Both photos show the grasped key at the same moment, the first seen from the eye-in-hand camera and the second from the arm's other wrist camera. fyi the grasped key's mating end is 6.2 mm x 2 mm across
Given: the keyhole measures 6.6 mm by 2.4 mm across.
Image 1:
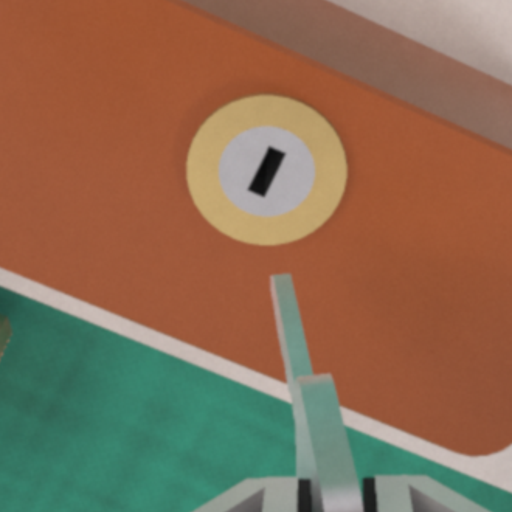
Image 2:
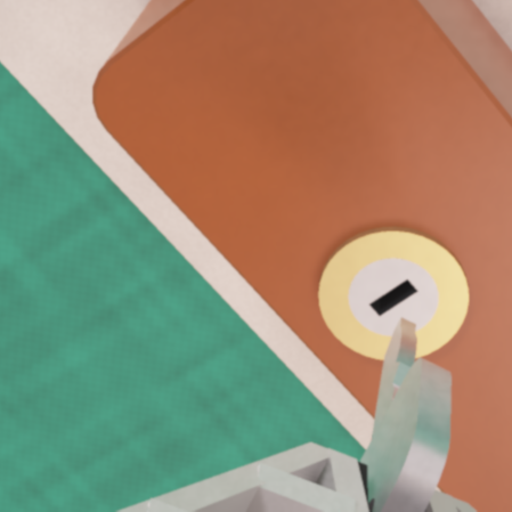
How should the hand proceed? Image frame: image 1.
Tilt the grasped key's rear end 8° to the left and 8° toward the viewer, pivoting on its leading end. Twist it 27° clockwise, as seen from its rear end. Move the grasped key 2.1 mm to the left and 6.6 mm toward the viewer. Then push it straight in.
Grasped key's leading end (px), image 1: (279, 282)
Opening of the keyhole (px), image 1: (266, 171)
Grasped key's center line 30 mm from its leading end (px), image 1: (318, 473)
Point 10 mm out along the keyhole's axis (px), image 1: (264, 202)
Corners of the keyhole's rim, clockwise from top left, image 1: (269, 145), (286, 153), (264, 197), (247, 190)
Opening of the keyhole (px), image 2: (393, 297)
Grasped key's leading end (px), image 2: (405, 327)
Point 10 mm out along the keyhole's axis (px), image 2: (392, 340)
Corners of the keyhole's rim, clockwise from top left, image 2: (368, 304), (407, 278), (418, 291), (379, 316)
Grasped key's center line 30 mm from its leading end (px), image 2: (388, 457)
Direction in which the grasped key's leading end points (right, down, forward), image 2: [0.10, -0.18, 0.98]
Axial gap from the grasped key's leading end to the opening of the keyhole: 17.2 mm
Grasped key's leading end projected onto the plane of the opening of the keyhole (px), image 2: (404, 253)
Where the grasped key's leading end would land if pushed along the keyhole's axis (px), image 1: (280, 220)
